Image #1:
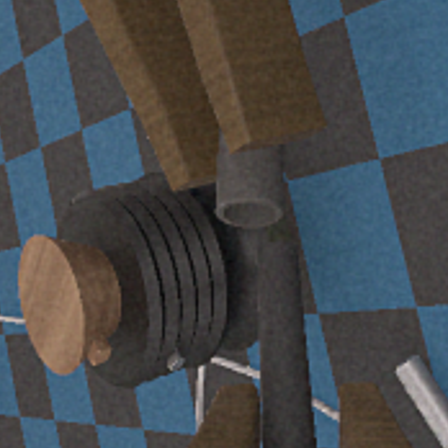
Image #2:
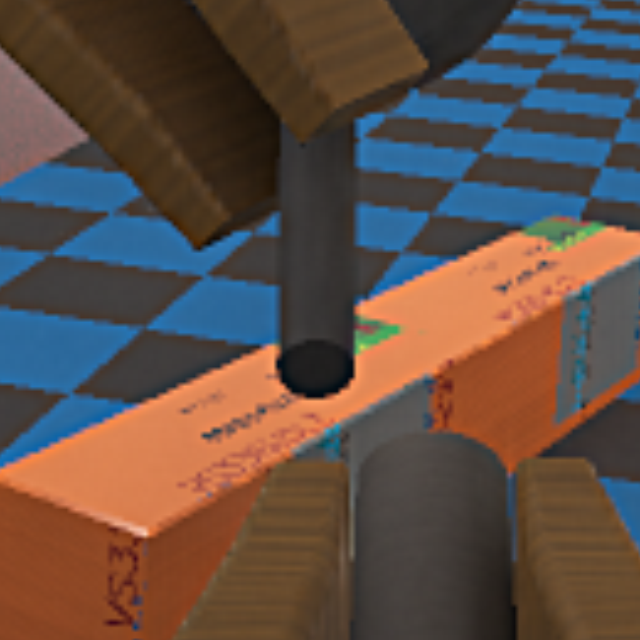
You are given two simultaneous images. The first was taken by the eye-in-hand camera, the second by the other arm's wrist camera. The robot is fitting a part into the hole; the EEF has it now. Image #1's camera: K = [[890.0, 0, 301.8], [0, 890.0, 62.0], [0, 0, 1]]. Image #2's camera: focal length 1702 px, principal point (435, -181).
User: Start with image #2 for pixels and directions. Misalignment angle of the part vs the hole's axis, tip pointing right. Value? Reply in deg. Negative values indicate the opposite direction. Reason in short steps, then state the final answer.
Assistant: Tip at (316, 369)
30 mm back along its center line: (318, 162)
If it were straight, that would be at (331, 152)
The difference has a component of 12.9 px left
At about 9.5 px/mm, that's 12.9 / 9.5 = 1.4 mm
Its back end leans asin(1.4 / 30) = 3° that way, so its tip points right
=> 3
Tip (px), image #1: (276, 249)
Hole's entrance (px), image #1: (250, 214)
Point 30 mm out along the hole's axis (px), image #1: (246, 379)
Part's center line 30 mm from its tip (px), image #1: (288, 434)
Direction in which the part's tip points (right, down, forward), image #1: [-0.08, -0.82, 0.57]
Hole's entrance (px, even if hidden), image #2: (432, 480)
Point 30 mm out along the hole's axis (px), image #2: (430, 234)
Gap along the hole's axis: 10.8 mm
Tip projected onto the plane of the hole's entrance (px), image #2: (309, 467)
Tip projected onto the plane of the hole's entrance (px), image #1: (277, 192)
